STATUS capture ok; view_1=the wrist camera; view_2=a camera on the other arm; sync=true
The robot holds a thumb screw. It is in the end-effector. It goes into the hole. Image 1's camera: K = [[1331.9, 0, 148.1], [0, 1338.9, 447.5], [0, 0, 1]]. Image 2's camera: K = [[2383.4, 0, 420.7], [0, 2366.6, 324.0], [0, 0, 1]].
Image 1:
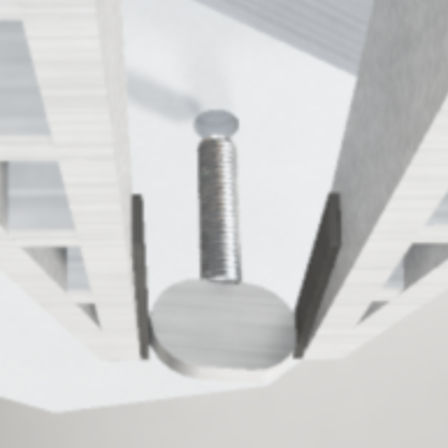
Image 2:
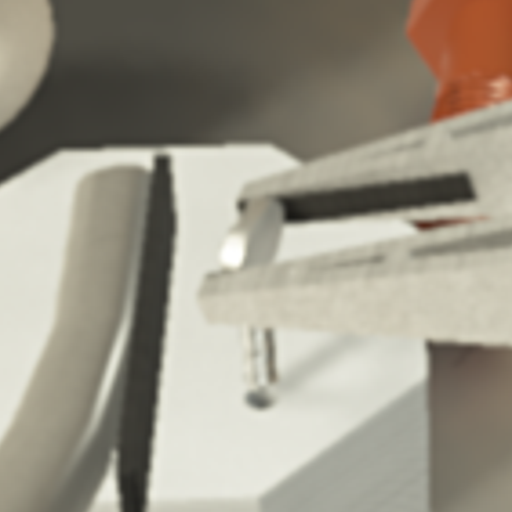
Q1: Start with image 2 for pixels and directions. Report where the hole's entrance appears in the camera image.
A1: [261, 397]
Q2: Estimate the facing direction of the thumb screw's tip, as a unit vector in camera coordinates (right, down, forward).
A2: [0.01, 0.76, 0.65]
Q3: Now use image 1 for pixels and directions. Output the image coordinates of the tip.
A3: [217, 147]
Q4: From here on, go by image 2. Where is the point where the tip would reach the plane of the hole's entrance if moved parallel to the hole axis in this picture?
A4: [262, 397]
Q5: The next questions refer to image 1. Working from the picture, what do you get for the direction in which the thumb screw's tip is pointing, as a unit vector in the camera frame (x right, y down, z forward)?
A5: [0.00, -0.88, 0.48]
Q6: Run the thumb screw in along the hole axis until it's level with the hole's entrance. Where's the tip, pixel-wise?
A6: [216, 124]
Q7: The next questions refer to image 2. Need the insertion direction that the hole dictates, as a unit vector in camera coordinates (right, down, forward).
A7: [0.02, 0.76, 0.65]
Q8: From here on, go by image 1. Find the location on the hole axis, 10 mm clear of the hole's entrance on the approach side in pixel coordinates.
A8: [218, 206]
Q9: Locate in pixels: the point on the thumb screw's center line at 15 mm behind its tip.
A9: [220, 273]
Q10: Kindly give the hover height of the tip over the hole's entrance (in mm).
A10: 2.8
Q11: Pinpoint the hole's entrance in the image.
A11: [216, 125]
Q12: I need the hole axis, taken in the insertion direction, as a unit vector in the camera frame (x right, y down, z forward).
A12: [0.00, -0.88, 0.48]
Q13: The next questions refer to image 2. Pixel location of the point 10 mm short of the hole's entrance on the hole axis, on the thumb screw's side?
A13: [257, 336]
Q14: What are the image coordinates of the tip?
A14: [261, 380]
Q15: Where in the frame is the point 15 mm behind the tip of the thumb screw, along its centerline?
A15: [254, 287]
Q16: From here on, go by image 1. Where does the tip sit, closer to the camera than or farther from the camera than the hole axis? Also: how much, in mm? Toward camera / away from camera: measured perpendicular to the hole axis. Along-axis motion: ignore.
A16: 0.1 mm closer
